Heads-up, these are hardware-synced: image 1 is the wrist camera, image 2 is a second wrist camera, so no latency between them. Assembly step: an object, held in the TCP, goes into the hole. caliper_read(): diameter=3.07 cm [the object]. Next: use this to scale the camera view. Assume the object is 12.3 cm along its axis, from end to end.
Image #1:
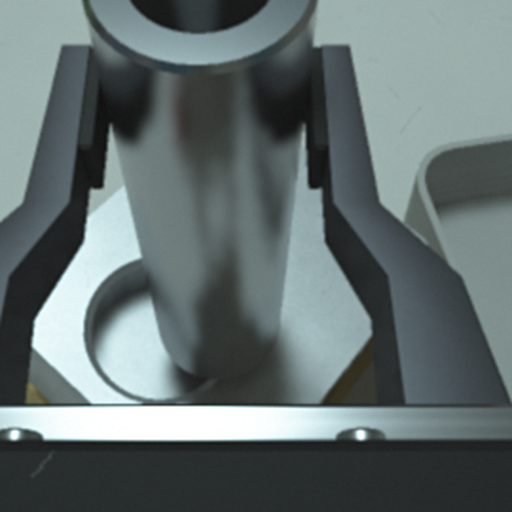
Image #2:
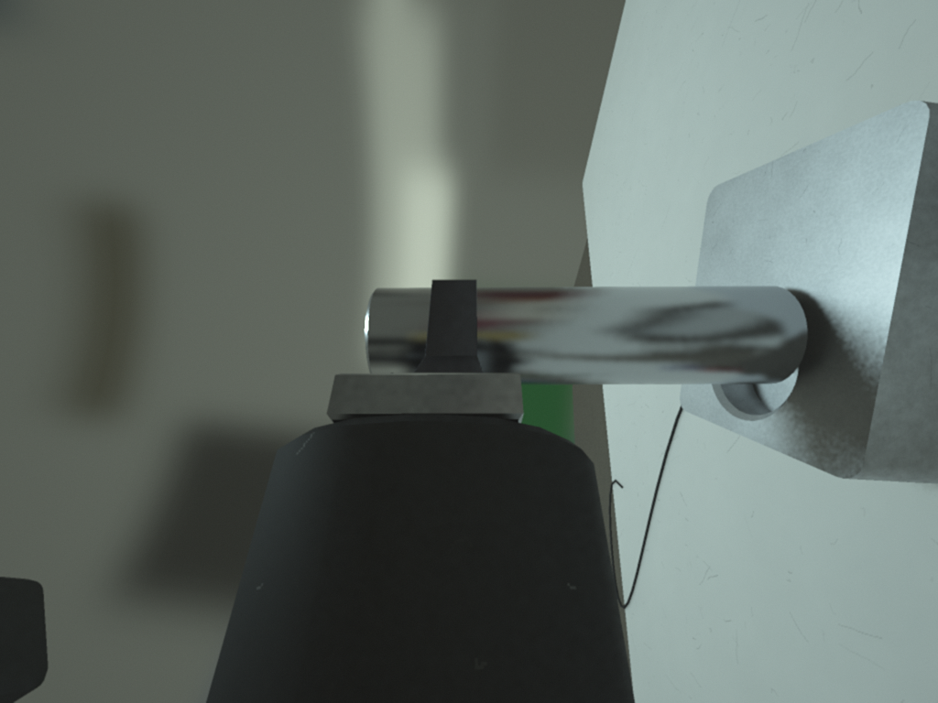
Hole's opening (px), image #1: (161, 326)
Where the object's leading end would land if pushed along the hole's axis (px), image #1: (217, 322)
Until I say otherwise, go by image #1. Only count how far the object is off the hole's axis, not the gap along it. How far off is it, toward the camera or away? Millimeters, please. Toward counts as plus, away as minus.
-4 mm
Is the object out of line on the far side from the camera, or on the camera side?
On the far side from the camera, 4 mm.
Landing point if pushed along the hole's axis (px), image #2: (776, 335)
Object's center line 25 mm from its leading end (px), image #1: (216, 278)
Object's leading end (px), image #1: (218, 317)
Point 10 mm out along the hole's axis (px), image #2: (720, 361)
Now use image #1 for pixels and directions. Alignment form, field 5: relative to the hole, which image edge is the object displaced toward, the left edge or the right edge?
Right edge
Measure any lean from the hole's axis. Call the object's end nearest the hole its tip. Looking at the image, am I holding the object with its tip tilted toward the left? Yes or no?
No
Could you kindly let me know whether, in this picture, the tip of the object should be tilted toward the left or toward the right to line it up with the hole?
The tip should be tilted toward the left.
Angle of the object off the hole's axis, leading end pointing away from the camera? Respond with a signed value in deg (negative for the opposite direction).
2
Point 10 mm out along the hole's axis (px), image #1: (163, 311)
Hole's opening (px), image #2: (747, 363)
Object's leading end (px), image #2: (766, 335)
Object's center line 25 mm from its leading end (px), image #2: (687, 335)
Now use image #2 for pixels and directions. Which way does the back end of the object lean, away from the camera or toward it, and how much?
Away from the camera, 5 degrees.
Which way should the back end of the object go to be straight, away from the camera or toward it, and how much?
Toward the camera, 5 degrees.
